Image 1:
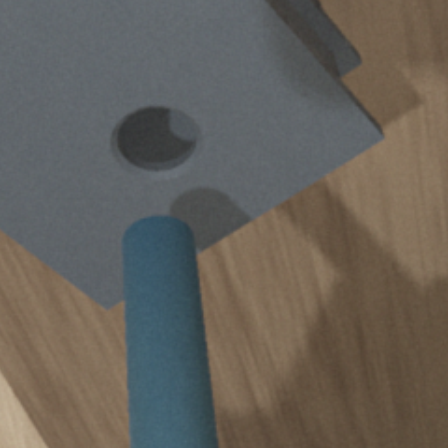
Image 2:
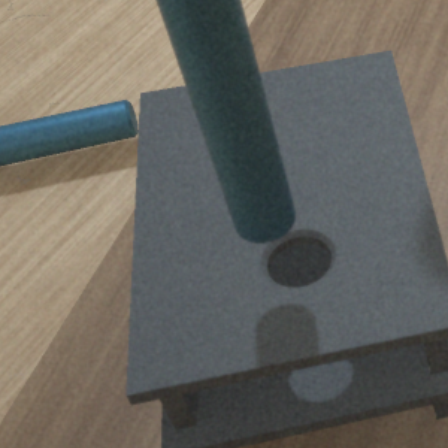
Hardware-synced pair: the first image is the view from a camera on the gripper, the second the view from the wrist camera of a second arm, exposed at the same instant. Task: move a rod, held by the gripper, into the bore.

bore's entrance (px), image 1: (156, 144)
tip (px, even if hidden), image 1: (157, 237)
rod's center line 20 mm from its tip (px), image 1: (169, 386)
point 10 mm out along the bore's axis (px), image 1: (157, 199)
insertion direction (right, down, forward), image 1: [-0.03, -0.68, 0.73]
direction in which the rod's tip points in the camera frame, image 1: [-0.08, -0.71, 0.70]
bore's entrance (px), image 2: (298, 258)
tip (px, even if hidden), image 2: (266, 221)
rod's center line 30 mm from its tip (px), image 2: (214, 48)
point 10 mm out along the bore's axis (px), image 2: (285, 211)
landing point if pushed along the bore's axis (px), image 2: (282, 277)
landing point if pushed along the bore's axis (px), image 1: (157, 169)
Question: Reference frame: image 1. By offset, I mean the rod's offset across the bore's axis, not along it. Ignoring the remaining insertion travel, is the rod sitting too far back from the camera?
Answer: Yes.
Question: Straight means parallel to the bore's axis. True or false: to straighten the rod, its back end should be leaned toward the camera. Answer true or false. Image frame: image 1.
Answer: true
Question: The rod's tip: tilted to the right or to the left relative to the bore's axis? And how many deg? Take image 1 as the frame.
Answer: left, 2.7°
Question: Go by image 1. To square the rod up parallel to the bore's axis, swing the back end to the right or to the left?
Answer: left
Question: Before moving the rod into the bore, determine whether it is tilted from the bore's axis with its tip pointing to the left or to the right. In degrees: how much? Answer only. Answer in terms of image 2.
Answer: 0.0°
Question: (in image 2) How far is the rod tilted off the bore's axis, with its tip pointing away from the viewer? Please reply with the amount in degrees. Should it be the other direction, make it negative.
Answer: 3.6
